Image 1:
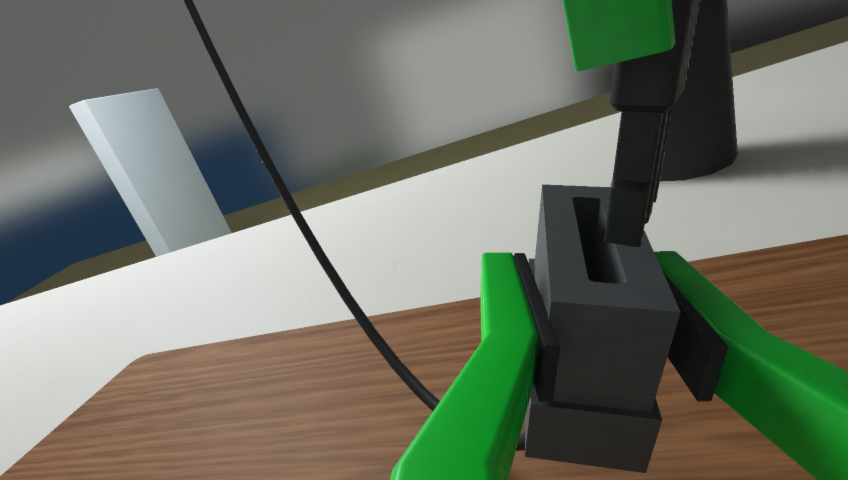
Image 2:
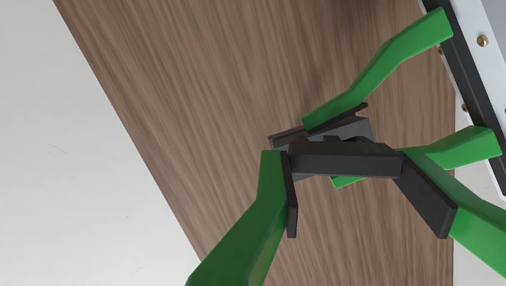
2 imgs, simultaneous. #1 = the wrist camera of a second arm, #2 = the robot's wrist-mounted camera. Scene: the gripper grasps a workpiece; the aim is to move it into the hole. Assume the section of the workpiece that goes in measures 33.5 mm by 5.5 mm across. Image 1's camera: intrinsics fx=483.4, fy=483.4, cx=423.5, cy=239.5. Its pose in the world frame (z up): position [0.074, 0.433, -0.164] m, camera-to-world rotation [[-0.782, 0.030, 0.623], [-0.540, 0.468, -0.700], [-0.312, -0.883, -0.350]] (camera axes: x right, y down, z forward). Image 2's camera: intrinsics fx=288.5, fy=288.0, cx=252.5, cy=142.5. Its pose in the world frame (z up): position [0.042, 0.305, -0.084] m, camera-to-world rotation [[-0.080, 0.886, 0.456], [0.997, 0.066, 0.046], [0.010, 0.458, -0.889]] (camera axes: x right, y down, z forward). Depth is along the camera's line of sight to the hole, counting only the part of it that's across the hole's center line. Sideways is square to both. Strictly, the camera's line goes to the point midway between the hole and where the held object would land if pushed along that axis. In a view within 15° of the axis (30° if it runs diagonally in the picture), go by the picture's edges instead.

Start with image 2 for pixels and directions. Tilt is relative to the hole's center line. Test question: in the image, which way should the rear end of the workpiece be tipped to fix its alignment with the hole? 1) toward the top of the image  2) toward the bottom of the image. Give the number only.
1
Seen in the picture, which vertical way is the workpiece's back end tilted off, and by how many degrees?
Down, 3°
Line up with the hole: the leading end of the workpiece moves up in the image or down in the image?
Down
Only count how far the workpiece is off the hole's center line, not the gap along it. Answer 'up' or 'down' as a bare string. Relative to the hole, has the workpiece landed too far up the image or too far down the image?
up
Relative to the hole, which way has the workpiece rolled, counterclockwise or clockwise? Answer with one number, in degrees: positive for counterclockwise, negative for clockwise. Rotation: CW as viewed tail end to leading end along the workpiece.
-18
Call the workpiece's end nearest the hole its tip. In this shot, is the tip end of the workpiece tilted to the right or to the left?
It's tilted to the right.
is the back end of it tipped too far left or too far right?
left
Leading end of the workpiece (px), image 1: (633, 217)
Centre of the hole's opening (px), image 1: (595, 233)
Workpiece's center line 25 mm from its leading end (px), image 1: (655, 76)
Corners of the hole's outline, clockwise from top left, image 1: (571, 196), (600, 198), (628, 284), (588, 281)
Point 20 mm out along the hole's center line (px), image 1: (611, 134)
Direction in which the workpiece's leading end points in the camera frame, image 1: [0.01, 0.93, 0.37]
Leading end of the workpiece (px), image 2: (330, 141)
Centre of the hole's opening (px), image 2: (326, 152)
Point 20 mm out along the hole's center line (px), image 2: (338, 161)
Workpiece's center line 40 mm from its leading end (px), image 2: (344, 165)
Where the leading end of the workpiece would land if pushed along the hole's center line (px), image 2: (327, 139)
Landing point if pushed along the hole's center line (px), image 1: (628, 240)
